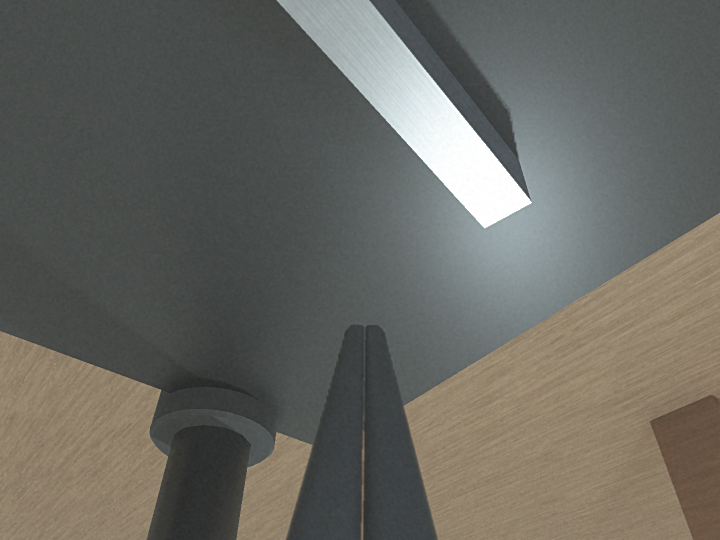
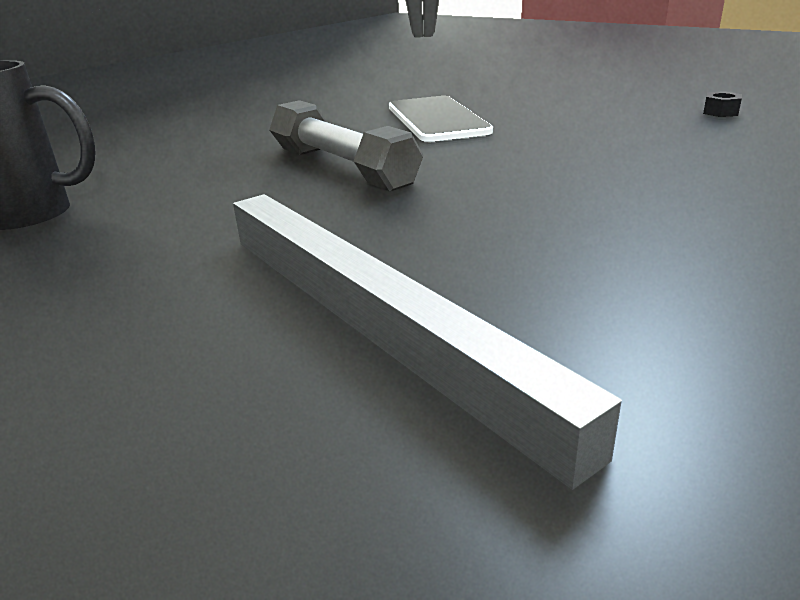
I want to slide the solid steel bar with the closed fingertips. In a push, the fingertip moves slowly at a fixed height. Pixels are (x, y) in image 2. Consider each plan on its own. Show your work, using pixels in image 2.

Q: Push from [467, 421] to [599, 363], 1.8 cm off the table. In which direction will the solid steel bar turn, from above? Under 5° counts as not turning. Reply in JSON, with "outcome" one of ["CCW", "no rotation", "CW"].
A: Center of mass: [372, 298]
Looking along the push, its line passes 10.7 cm right of the center of mass.
Pushing on the right turns it counterclockwise.
Answer: {"outcome": "CCW"}

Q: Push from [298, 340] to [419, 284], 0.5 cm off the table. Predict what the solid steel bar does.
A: Center of mass: [372, 298]
Looking along the push, its line passes 0.7 cm left of the center of mass.
Pushing on the left turns it clockwise.
Answer: It slides, and turns clockwise by about 20° (seen from above).
